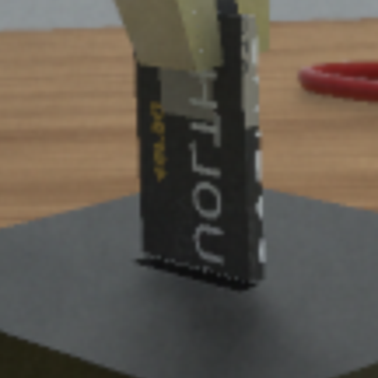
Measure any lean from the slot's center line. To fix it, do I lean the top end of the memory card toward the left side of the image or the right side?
Left side
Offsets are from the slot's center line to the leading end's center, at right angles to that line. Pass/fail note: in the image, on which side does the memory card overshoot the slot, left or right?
Right
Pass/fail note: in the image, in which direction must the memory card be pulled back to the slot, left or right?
Left
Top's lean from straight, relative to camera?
3° away from the camera.
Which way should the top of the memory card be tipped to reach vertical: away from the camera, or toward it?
toward
